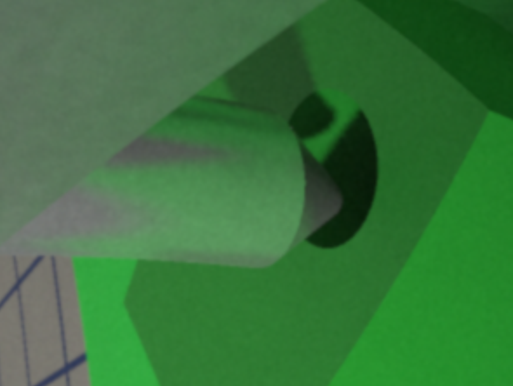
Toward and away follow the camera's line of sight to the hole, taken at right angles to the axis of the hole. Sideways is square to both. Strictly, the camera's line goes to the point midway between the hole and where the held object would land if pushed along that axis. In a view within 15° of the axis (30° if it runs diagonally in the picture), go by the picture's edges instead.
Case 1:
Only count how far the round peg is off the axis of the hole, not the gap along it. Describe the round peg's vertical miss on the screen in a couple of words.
Too far down
